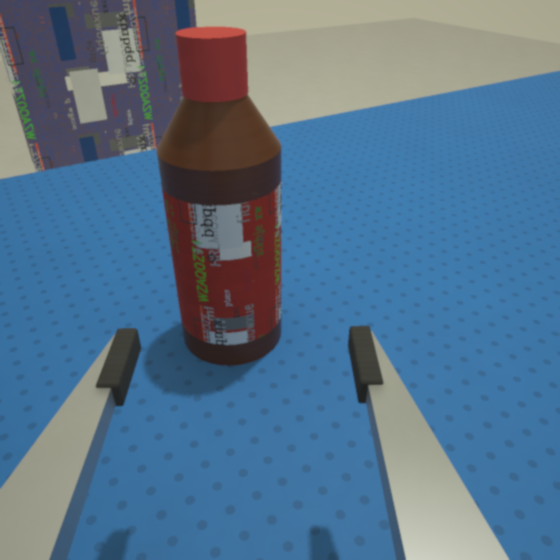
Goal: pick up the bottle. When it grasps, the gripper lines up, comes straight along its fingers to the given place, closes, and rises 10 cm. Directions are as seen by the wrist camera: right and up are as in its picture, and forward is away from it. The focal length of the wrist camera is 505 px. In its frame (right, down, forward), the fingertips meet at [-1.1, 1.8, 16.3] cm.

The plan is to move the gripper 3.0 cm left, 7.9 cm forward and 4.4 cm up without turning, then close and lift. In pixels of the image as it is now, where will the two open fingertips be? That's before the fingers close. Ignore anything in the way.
[122, 226] and [262, 224]

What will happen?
A finger hits the bottle on the way in.

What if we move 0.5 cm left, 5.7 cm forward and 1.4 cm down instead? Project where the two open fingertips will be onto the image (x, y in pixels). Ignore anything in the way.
[165, 354] and [319, 352]
